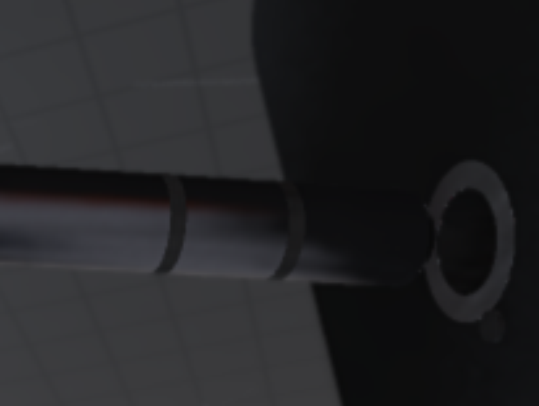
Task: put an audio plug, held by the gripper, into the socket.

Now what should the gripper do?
Tilt the audio plug's back end 2 degrees down in the image and 3 degrees away from the camera, pivoting on its leading end. Then push it straight in.
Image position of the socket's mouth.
(466, 241)
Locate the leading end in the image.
(415, 238)
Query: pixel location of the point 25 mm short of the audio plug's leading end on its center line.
(36, 216)
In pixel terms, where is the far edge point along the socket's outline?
(437, 241)
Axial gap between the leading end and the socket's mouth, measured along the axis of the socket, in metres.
0.0034 m
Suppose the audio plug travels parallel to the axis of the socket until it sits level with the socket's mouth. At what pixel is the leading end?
(467, 239)
